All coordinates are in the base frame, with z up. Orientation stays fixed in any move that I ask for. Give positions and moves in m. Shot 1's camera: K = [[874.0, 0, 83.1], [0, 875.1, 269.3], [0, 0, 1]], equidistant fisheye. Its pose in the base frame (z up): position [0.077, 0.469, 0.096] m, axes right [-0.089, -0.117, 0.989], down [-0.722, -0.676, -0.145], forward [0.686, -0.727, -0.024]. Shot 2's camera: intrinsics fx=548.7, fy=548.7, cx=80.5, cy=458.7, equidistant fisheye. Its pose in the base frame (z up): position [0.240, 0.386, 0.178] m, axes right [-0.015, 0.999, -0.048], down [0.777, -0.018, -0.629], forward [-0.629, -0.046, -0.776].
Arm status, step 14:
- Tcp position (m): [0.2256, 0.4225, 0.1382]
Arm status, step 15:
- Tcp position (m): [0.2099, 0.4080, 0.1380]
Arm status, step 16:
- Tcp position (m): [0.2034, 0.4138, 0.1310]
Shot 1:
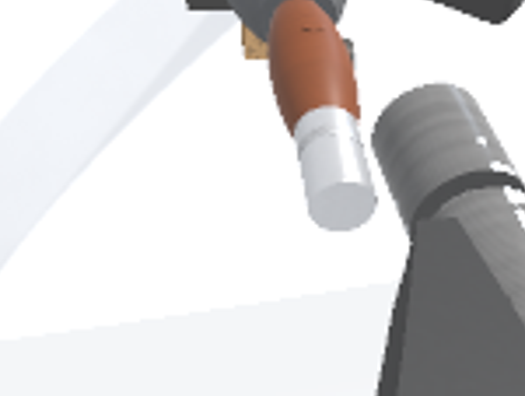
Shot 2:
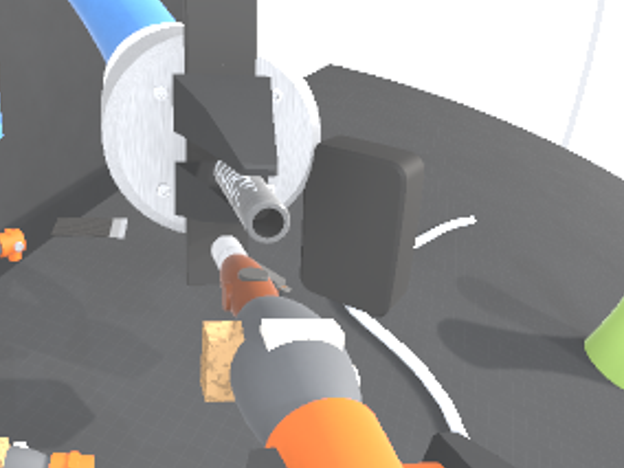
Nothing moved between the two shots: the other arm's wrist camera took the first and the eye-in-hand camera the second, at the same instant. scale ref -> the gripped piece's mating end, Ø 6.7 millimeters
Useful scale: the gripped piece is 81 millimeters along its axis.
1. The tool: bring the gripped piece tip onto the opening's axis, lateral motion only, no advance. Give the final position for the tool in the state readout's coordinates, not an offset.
[0.2030, 0.4228, 0.1377]
